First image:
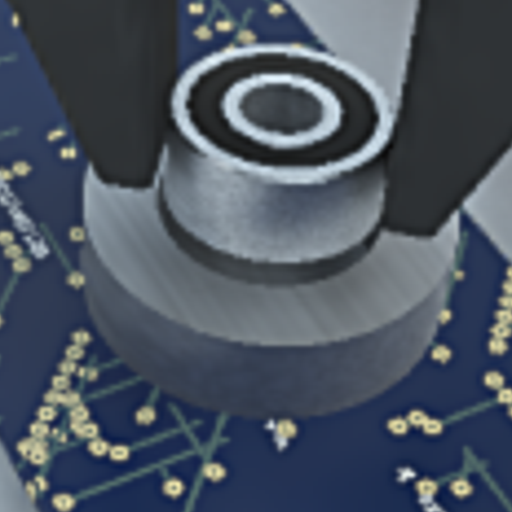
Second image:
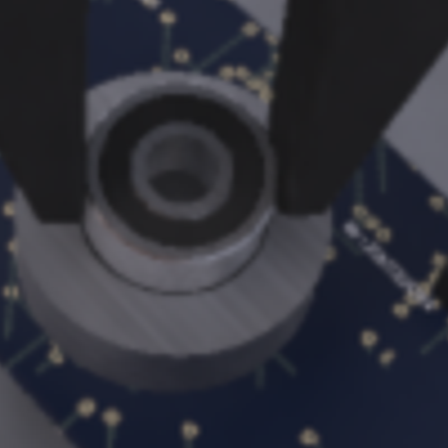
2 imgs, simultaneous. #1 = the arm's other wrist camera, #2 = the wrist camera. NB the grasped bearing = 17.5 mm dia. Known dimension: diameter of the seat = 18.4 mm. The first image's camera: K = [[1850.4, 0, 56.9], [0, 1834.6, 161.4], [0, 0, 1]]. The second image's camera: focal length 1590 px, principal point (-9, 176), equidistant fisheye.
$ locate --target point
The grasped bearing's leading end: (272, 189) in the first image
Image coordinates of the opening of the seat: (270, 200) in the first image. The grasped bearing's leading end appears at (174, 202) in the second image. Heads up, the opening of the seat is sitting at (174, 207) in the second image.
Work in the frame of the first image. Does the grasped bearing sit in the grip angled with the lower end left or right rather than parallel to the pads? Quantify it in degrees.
0 degrees
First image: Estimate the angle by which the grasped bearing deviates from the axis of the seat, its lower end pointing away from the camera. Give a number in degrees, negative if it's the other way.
-7
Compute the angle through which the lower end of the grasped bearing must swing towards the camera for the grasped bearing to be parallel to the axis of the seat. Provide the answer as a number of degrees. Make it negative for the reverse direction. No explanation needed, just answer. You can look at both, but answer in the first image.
-7
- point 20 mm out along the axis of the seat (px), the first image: (292, 13)
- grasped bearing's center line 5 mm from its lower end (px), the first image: (278, 140)
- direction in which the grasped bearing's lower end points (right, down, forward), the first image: [-0.02, 0.78, 0.63]
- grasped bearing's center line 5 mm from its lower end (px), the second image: (179, 182)
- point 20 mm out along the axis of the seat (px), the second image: (190, 95)
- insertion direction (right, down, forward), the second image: [0.03, 0.48, 0.88]
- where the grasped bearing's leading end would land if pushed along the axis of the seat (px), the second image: (173, 208)
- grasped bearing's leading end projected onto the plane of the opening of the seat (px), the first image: (271, 199)
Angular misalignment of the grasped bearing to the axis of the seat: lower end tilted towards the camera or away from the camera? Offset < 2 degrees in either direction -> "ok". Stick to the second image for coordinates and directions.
away
